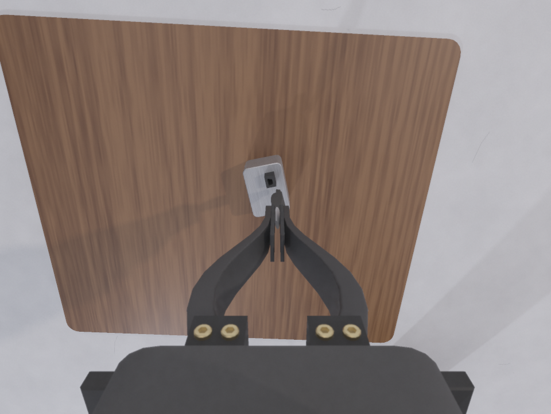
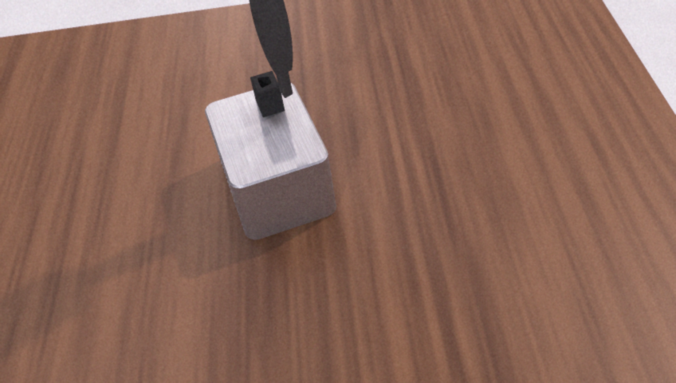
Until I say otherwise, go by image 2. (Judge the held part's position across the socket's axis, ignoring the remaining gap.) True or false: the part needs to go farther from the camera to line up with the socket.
True
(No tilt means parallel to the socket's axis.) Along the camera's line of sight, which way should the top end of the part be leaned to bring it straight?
Toward the camera
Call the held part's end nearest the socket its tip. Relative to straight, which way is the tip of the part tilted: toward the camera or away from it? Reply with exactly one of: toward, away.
toward
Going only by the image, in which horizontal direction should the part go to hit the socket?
Leftward
